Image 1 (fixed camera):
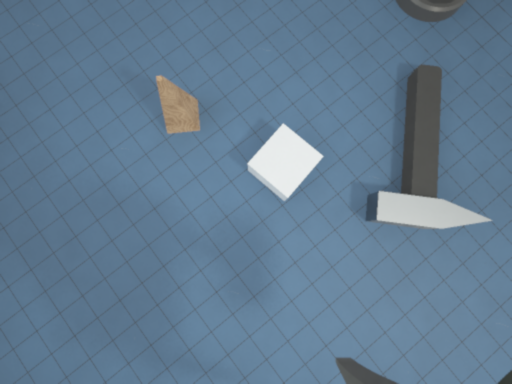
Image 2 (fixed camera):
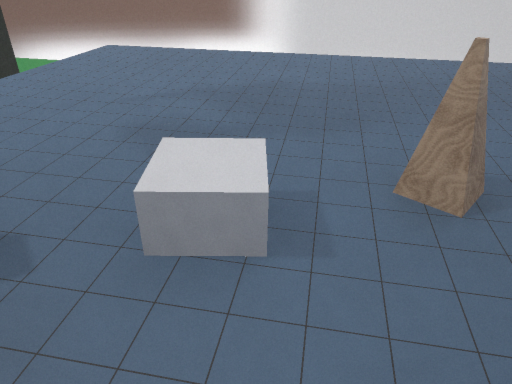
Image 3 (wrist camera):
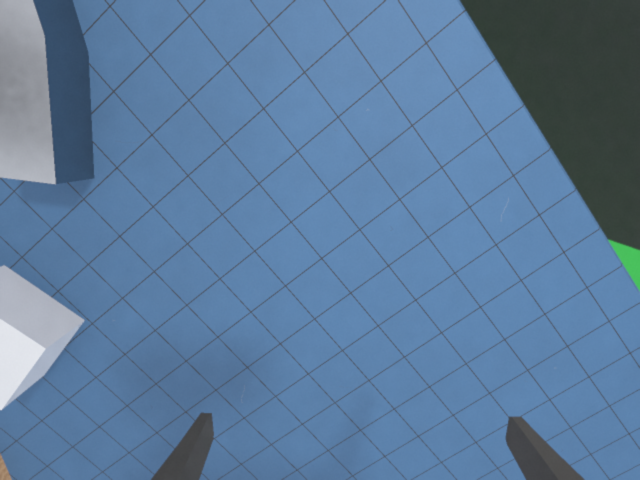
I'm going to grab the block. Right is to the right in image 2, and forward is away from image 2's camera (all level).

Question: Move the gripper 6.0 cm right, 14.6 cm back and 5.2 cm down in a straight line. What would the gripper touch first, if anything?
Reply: Nothing
